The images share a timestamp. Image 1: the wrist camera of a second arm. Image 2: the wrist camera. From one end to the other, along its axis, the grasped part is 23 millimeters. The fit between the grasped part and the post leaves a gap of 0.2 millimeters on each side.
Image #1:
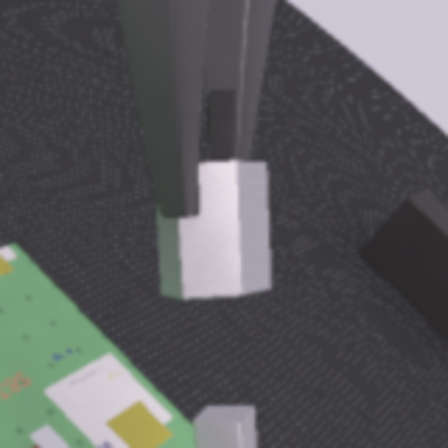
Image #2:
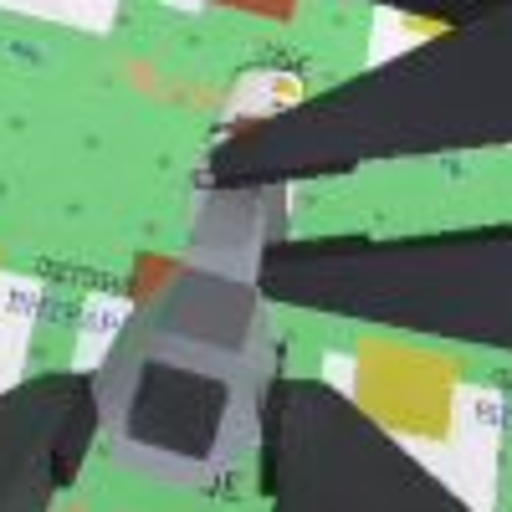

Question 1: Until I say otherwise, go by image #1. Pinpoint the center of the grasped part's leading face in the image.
(216, 292)
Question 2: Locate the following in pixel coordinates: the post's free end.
(224, 413)
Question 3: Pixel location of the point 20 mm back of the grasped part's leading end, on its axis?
(210, 181)
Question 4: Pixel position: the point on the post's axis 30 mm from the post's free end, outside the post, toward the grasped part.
(213, 254)
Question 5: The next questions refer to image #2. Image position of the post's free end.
(218, 280)
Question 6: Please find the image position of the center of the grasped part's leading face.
(202, 337)
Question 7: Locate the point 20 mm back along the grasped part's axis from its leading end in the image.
(179, 400)
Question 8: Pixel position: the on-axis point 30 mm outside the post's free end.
(197, 357)
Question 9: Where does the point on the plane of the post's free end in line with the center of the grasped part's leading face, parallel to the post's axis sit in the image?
(217, 280)
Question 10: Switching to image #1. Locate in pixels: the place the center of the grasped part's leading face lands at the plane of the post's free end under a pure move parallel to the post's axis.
(224, 413)
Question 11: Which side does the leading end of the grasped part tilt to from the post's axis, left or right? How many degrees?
0 degrees
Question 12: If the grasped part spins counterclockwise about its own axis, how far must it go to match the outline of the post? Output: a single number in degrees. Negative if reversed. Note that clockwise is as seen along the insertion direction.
16
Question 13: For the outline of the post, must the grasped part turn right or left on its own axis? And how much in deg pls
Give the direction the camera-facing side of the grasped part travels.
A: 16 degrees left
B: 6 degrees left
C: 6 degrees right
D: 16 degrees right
D
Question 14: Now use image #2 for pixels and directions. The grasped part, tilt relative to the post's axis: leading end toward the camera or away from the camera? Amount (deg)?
toward, 1 degree
